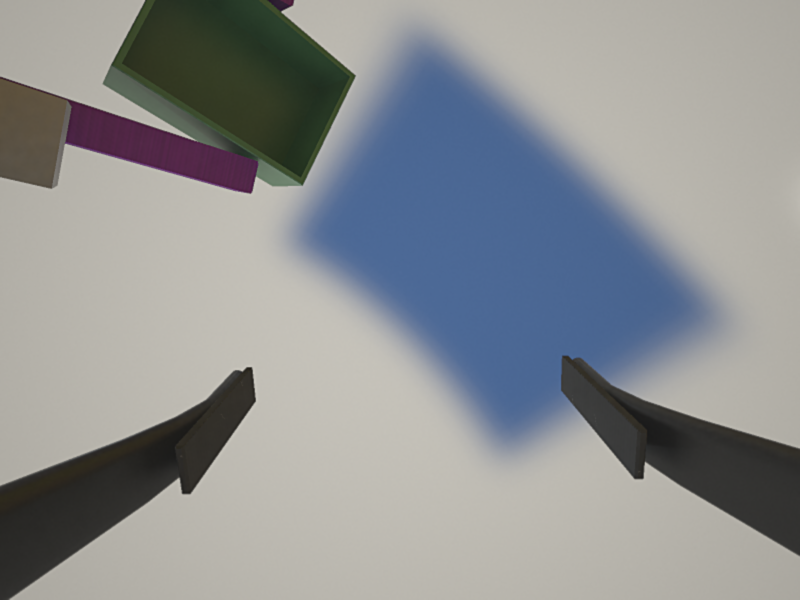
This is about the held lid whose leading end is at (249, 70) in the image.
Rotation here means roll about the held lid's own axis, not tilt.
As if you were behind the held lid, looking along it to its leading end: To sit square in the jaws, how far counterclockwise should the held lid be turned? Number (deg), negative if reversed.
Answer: -15
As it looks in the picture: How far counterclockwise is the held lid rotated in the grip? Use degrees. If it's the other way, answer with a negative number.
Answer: -15
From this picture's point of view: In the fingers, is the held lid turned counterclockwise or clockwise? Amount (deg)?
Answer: 15° clockwise
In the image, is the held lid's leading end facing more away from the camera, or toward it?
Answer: toward
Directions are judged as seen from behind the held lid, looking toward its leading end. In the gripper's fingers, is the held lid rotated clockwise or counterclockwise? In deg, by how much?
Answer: 15° counterclockwise
